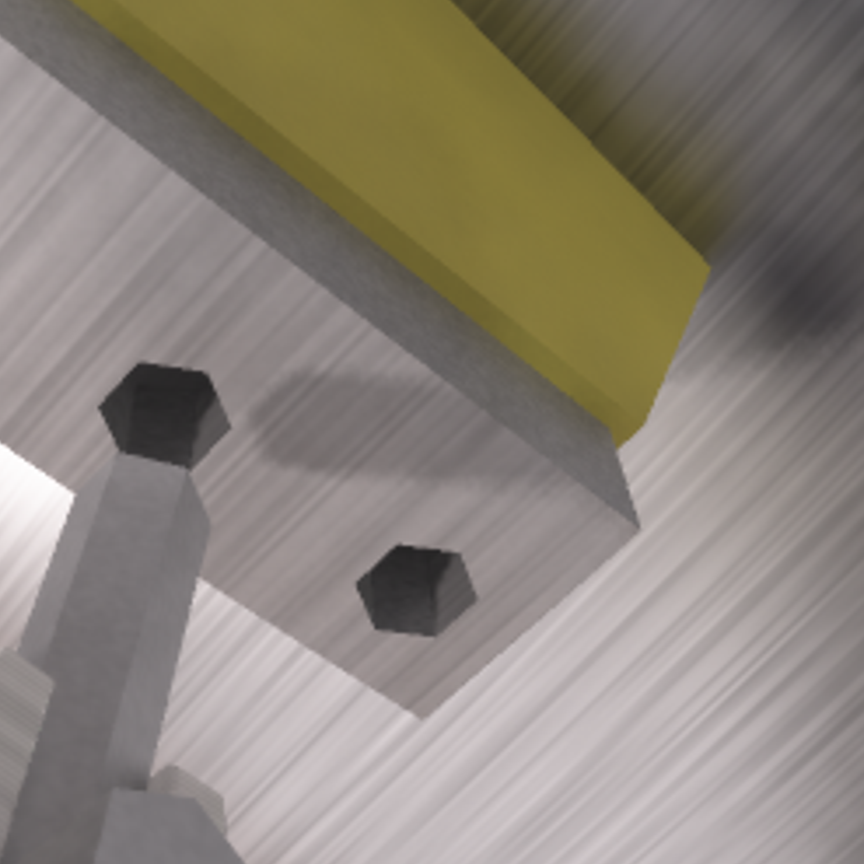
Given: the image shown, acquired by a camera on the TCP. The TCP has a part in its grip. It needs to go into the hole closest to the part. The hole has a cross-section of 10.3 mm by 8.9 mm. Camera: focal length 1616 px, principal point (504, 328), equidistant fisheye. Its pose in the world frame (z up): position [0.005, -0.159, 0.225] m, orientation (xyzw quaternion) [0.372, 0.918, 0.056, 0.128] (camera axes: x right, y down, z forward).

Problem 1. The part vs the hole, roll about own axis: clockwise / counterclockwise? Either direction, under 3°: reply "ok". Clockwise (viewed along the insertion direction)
ok
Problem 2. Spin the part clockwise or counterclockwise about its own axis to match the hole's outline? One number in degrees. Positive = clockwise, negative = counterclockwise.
-1
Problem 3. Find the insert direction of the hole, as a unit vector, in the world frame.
[0.00, -0.41, -0.91]
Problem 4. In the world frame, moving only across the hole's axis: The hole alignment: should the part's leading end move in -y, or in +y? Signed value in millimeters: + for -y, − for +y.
-1
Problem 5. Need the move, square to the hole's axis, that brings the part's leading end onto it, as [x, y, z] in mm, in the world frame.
[-0.2, 0.5, -0.2]
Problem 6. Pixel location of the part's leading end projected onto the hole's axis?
(153, 506)
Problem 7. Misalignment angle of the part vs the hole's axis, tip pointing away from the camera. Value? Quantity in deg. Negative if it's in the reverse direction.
-2
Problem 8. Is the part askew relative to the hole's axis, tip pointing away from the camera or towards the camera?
Towards
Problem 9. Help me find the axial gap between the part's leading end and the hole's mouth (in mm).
12 mm
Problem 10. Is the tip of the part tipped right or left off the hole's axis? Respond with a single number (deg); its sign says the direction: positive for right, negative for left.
+6
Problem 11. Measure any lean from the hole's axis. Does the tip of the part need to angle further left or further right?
Further left
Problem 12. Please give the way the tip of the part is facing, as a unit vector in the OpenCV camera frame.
[0.00, -0.49, 0.87]
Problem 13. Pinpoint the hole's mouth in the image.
(164, 417)
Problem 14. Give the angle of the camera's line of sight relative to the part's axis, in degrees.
37°
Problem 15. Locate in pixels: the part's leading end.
(145, 503)
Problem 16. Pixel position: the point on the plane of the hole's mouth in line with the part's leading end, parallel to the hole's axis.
(157, 415)
